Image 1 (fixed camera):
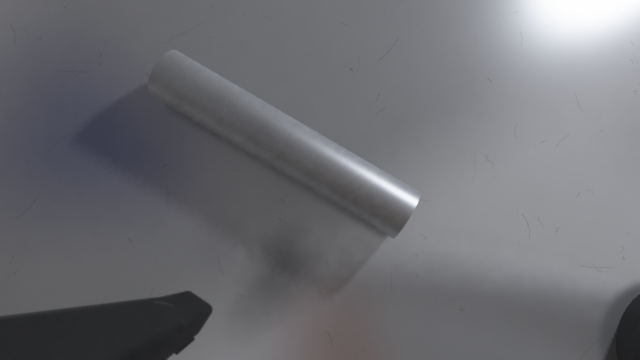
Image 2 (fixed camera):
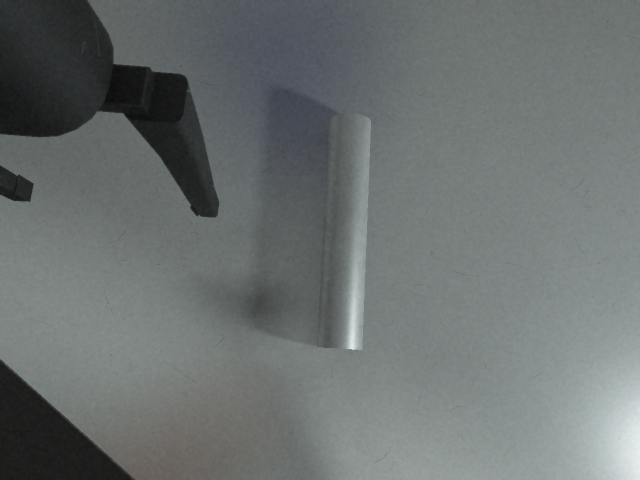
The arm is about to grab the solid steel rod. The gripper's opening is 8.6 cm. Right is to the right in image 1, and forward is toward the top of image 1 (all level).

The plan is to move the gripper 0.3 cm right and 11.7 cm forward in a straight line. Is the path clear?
Yes
